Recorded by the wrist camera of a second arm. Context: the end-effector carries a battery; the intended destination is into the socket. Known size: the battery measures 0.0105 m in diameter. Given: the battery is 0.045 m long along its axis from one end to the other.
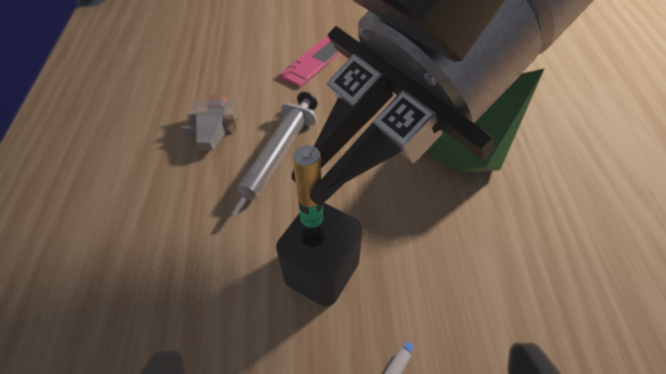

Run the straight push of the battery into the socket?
Yes. It's lined up and straight, so push it straight in.
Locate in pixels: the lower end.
(311, 217)
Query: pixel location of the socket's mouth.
(313, 235)
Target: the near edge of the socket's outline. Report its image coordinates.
(314, 246)
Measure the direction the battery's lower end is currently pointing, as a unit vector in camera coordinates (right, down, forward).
[0.01, 0.59, 0.80]
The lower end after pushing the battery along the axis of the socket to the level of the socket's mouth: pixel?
(313, 235)
